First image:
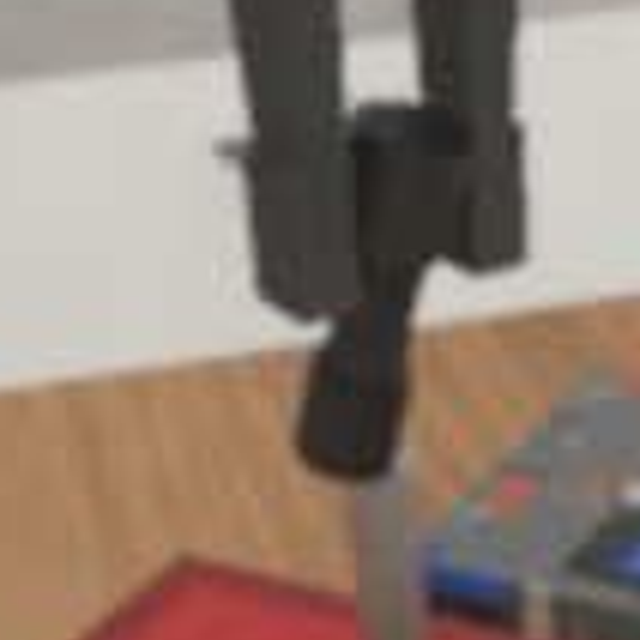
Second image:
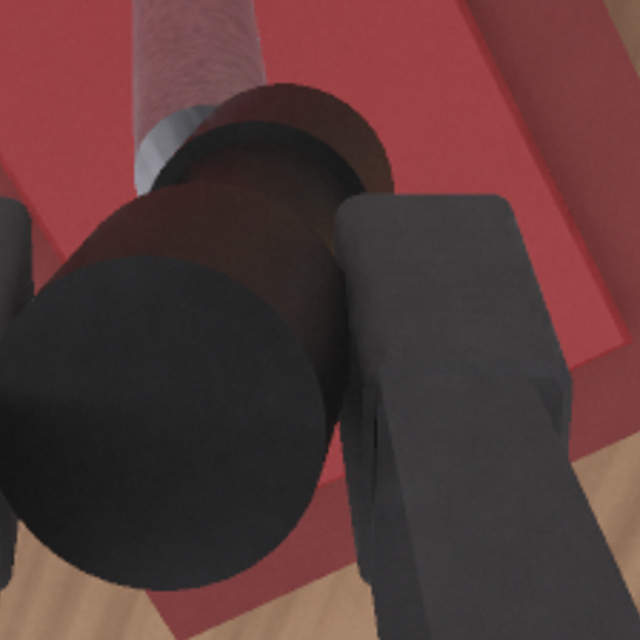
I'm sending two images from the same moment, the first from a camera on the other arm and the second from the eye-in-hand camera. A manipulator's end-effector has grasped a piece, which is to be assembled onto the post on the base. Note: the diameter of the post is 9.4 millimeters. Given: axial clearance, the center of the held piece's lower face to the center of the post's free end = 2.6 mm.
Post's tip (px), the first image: [377, 461]
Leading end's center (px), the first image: [343, 455]
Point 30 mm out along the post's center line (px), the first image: [355, 245]
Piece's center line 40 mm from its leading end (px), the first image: [404, 172]
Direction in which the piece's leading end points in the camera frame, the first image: [-0.28, 0.76, 0.59]
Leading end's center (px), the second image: [286, 189]
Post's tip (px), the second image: [207, 173]
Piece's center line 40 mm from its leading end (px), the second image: [176, 383]
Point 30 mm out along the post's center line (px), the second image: [229, 415]
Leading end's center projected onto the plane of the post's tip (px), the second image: [283, 172]
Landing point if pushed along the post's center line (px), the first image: [345, 472]

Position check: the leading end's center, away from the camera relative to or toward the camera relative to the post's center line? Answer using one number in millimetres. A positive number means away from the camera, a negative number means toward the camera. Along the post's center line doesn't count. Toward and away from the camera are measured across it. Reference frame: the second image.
+0.7

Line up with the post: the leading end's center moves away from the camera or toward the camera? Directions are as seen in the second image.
Toward

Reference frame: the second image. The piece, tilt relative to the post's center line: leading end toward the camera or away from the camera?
Away

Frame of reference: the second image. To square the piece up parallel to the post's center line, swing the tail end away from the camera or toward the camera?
Away

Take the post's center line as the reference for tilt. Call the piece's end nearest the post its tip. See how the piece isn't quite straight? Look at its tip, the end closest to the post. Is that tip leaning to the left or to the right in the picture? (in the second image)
Right

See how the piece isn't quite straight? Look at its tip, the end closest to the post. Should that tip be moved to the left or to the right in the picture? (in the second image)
Left

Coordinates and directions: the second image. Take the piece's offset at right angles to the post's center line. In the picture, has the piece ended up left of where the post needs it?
No

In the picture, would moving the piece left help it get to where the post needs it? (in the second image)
Yes

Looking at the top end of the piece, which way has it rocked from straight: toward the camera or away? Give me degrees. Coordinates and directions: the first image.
Toward the camera, 5°

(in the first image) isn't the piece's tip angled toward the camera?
no
